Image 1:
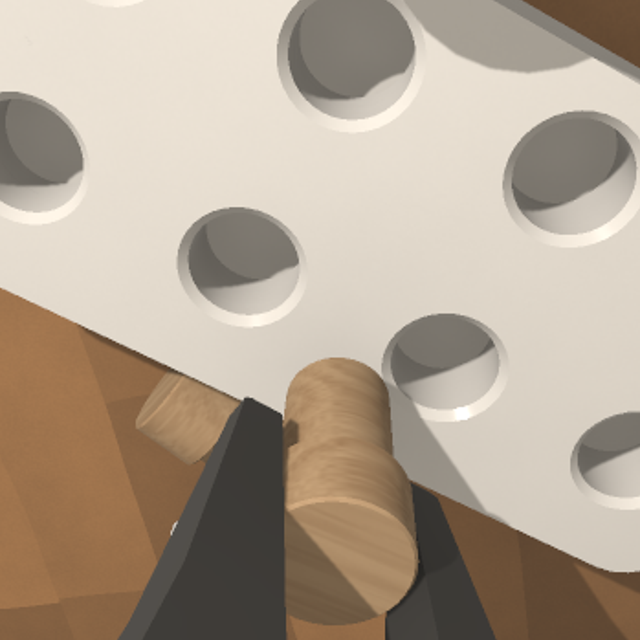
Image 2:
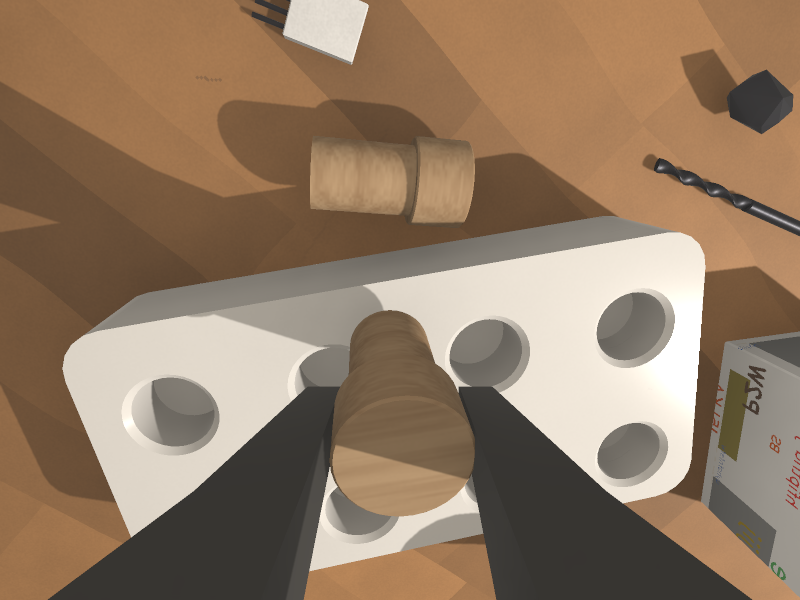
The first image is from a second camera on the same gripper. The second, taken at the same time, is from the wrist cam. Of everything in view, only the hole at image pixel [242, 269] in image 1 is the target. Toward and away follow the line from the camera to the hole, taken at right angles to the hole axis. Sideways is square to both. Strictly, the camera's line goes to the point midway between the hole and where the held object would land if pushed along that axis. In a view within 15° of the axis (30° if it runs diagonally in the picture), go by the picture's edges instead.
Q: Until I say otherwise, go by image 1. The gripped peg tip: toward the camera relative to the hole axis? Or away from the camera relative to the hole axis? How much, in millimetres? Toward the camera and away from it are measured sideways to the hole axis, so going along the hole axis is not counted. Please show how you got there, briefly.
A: Image 1: tip at (337, 402), hole at (242, 269)
Image 2: tip at (389, 346), hole at (487, 356)
Let g be the gap along the axis, d the offset away from image 1's camera, and s the offset to the right in image 1
s ≈ 23.6 mm
In image 1 it looks 16.2 mm out along the axis: 0.46 g + 0.88 d - 0.14 s = 16.2
In image 2 it looks -16.0 mm out along the axis: 0.51 g - 0.84 d - 0.21 s = -16.0
Solving: g = 8.0 mm, d = 18.0 mm
Answer: away, 18.0 mm
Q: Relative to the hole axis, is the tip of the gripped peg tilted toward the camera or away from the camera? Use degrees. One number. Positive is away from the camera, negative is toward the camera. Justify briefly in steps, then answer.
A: If it were straight, the gripped peg would be seen about 34° from end-on
It's seen about 33° from end-on
Its rear end leans 34 - 33 = 1° toward the camera, so its tip points away from the camera
Answer: 1
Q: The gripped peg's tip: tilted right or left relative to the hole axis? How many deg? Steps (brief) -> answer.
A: Tip at (337, 402)
30 mm back along its center line: (335, 506)
If it were straight, that would be at (323, 508)
The difference has a component of 11.1 px right
At about 6.3 px/mm, that's 11.1 / 6.3 = 1.8 mm
Its rear end leans asin(1.8 / 30) = 3° that way, so its tip points left
Answer: left, 3 deg
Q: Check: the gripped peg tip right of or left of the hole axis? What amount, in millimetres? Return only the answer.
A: right, 23.6 mm
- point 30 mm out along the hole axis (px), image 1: (208, 350)
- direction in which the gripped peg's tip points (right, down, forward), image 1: [0.02, -0.45, 0.89]
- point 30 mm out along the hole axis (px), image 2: (529, 414)
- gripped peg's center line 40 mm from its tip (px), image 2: (402, 449)
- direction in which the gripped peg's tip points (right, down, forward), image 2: [-0.08, -0.35, 0.93]
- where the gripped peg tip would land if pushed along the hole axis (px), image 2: (386, 334)
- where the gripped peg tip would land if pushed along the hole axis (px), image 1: (340, 379)
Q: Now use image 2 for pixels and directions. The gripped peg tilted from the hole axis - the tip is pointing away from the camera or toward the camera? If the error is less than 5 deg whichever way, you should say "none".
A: none
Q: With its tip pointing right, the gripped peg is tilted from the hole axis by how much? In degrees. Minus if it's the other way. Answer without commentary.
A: 3
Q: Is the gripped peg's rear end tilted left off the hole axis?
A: yes
